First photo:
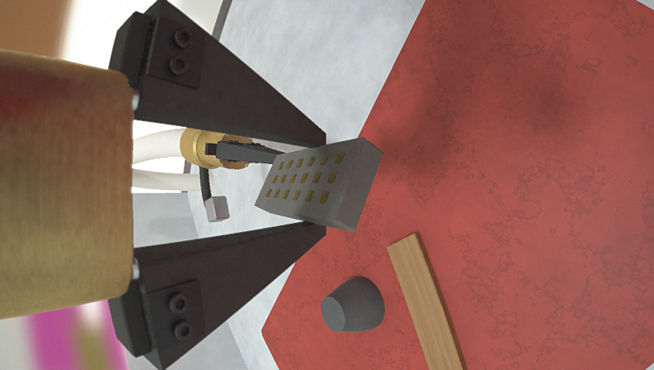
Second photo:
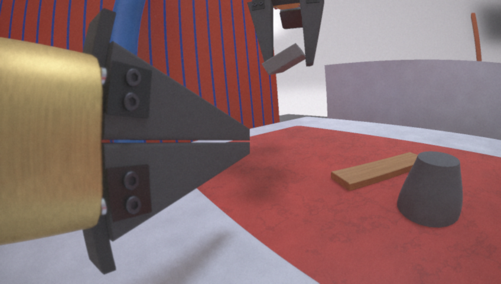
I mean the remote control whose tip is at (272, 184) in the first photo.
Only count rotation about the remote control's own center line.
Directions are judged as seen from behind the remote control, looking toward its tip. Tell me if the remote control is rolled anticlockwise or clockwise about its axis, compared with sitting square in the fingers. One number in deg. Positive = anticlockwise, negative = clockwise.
-26
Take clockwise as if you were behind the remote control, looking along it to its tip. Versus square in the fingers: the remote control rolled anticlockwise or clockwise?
clockwise
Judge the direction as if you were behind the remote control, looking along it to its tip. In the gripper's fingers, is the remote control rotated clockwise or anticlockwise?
clockwise
